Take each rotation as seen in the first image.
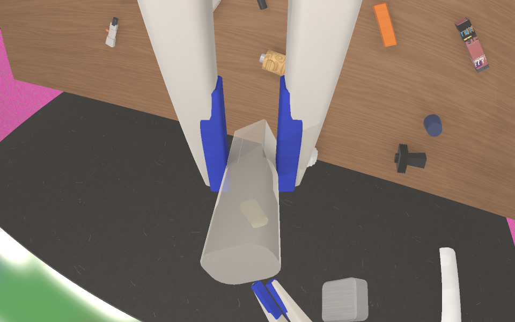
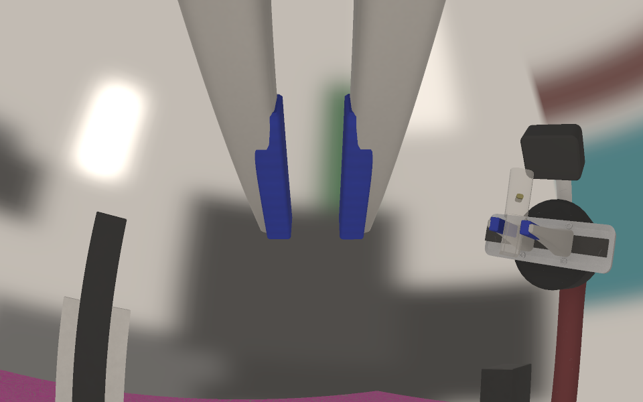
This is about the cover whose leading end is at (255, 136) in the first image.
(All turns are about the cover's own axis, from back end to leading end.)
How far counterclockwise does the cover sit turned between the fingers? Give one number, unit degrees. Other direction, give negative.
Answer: +26
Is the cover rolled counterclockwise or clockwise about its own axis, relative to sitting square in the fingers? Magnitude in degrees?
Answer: counterclockwise, 26°
